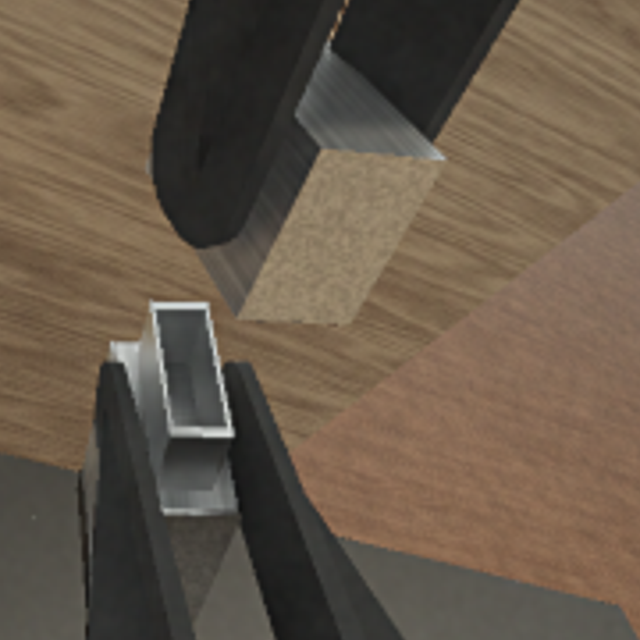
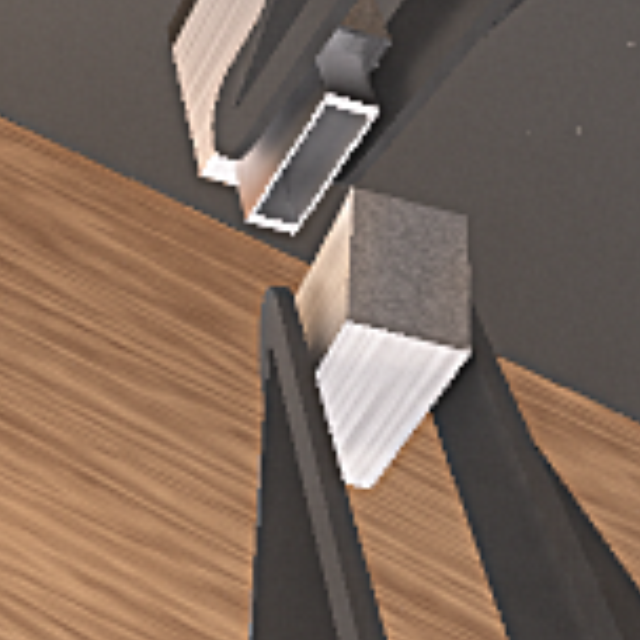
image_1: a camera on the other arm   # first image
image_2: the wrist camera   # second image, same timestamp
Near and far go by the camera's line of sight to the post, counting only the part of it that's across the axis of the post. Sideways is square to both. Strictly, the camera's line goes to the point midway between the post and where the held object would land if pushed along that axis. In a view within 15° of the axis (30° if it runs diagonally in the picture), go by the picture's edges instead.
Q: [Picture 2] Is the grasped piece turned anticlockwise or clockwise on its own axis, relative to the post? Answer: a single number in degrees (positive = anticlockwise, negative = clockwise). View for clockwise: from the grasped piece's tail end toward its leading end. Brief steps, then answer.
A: Across its leading end, its midline runs from [311, 265] to [417, 292]
Matched to the post, that would run from [315, 258] to [412, 298]
So it's rolled about 11° anticlockwise
=> +11

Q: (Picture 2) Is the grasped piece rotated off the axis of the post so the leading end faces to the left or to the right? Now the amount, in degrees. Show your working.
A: Leading end at [364, 278]
20 mm back along its center line: [359, 408]
If it were straight, that would be at [404, 400]
The difference has a component of 45.7 px to the left
At about 9.11 px/mm, that's 45.7 / 9.11 = 5.0 mm
Its tail end leans asin(5.0 / 20) = 14° that way, so its leading end points to the right
=> 14° right

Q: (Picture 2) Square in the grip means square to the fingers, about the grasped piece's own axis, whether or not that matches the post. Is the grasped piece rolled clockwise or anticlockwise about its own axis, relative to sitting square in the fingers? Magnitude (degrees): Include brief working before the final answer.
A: Across its leading end, its midline runs from [311, 265] to [417, 292]
Square in the fingers, that would run from [309, 271] to [420, 285]
So it's rolled about 10° clockwise
=> 10° clockwise

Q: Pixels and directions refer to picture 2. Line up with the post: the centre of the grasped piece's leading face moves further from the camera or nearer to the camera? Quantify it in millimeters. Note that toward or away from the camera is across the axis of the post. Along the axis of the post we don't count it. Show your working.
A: Picture 2: leading end at [364, 278], post at [310, 167]
Picture 1: leading end at [238, 243], post at [189, 365]
Let g be the gap along the axis, d the offset away from picture 2's camera, and s the offset to the right in picture 2
s ≈ 2.1 mm
In picture 2 it looks 15.2 mm out along the axis: 0.66 g + 0.75 d - 0.01 s = 15.2
In picture 1 it looks 1.2 mm across the axis (right is positive): -0.89 d - 0.45 s = 1.2
Solving: g = 25.8 mm, d = -2.4 mm
=> 2.4 mm further
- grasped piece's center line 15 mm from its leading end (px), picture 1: [294, 127]
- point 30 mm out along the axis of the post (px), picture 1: [242, 195]
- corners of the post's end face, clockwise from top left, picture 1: [150, 301], [207, 302], [233, 437], [170, 435]
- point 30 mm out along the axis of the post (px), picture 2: [359, 320]
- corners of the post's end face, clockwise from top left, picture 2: [328, 93], [380, 109], [294, 233], [246, 220]
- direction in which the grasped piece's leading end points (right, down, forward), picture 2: [0.20, -0.77, 0.61]
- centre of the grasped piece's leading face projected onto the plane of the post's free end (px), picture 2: [321, 149]
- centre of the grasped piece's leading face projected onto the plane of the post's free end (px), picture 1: [193, 384]
